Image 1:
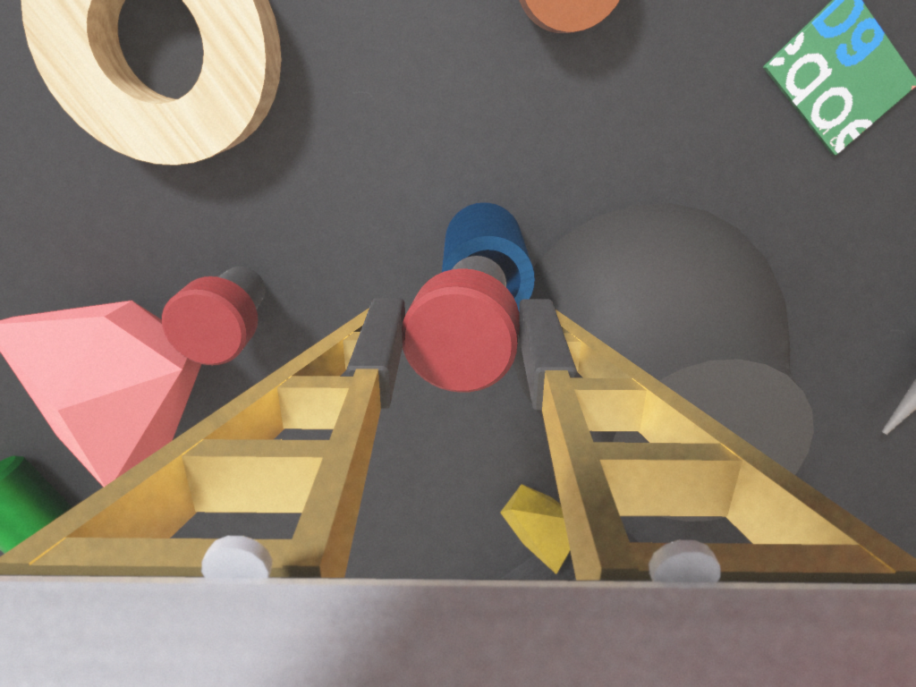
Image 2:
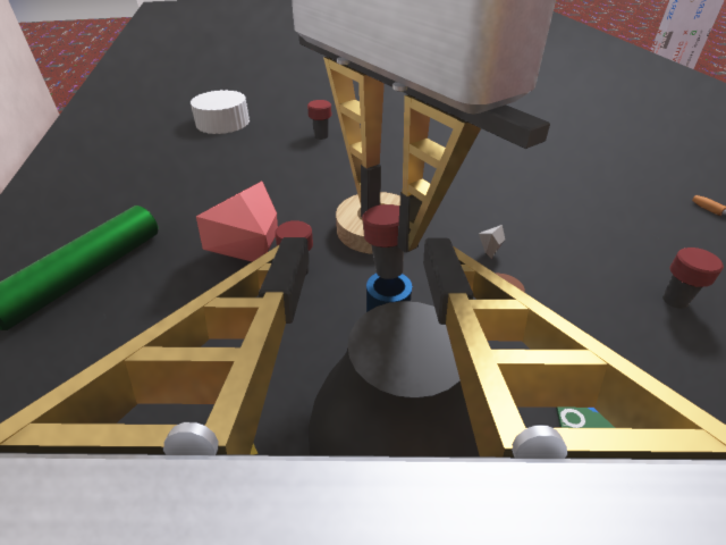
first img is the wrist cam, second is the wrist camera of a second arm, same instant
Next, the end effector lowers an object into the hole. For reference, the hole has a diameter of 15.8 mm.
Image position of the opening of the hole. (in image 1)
(487, 281)
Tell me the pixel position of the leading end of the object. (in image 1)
(477, 283)
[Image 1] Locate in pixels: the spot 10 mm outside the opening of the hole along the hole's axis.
(489, 297)
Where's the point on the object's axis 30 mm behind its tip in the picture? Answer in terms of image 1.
(458, 341)
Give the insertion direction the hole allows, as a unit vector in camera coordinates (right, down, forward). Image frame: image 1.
[0.01, -0.44, 0.90]
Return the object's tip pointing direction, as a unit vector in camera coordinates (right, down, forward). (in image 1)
[0.15, -0.44, 0.88]
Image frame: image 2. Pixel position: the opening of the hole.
(389, 285)
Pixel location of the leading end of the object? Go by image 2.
(389, 271)
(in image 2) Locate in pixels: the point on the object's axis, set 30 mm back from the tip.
(385, 216)
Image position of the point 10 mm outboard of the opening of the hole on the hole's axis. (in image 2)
(389, 270)
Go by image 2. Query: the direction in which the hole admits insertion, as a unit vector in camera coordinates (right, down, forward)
[0.01, 0.76, 0.65]
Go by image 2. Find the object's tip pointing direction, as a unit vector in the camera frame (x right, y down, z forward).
[0.09, 0.82, 0.57]
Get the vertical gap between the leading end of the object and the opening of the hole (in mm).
6.6 mm
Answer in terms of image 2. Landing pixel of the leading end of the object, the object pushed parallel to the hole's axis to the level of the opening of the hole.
(389, 281)
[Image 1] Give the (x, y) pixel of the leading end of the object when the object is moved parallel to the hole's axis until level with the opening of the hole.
(476, 273)
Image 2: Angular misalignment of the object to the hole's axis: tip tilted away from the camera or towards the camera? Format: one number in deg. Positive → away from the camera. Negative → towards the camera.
-6
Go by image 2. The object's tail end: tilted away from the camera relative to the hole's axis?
Yes
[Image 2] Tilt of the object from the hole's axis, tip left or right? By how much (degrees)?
Right, 5 deg
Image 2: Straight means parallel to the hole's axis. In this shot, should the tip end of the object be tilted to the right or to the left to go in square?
It should be tilted to the left.
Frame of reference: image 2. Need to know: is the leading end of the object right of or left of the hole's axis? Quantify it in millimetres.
Left, 0.2 mm
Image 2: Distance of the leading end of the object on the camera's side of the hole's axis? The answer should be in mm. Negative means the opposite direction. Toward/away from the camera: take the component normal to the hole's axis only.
-3.3
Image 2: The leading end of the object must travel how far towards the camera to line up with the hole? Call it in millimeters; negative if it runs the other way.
3.3
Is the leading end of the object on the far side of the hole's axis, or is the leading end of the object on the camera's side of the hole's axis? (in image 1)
Camera's side
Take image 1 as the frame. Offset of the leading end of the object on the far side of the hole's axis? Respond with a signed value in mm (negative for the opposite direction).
-2.2
